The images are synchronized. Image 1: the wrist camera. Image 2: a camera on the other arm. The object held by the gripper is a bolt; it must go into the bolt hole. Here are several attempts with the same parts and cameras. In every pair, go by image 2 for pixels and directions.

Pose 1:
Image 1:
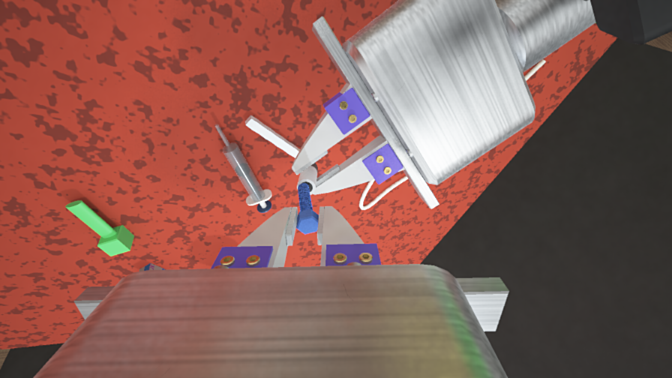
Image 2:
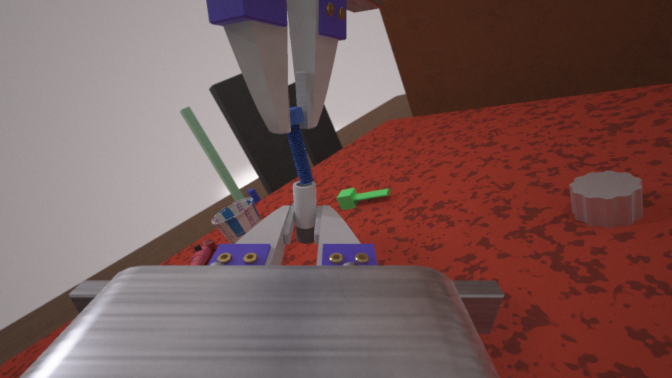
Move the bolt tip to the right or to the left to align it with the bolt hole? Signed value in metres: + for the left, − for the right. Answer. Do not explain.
0.001

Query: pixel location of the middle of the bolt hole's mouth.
[304, 184]

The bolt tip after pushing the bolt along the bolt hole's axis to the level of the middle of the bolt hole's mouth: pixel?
[307, 183]

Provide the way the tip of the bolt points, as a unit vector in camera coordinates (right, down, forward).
[0.20, 0.90, 0.38]

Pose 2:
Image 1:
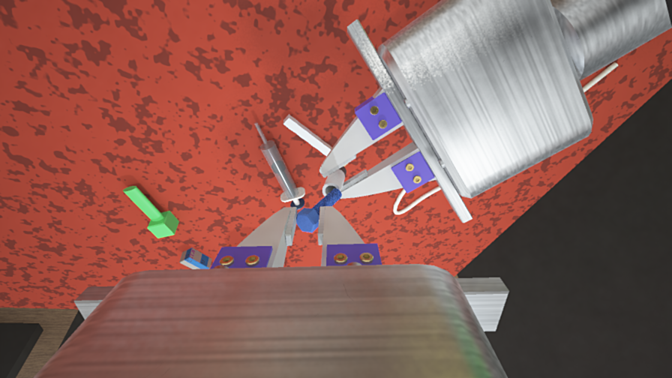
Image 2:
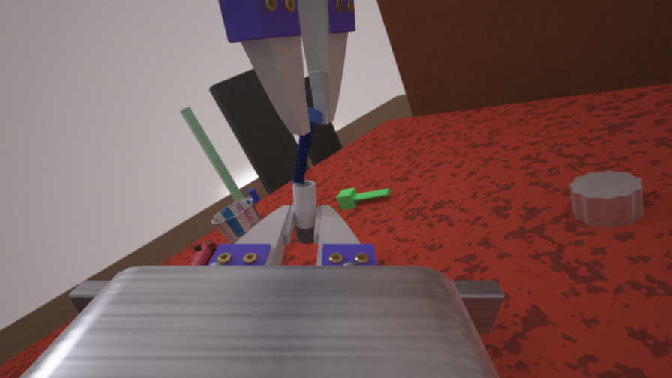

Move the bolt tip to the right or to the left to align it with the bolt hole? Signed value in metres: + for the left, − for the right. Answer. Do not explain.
-0.002

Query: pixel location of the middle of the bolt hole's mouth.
[304, 184]

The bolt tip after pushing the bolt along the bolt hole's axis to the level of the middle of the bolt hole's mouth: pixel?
[298, 185]

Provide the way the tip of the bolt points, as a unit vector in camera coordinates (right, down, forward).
[-0.17, 0.98, 0.05]
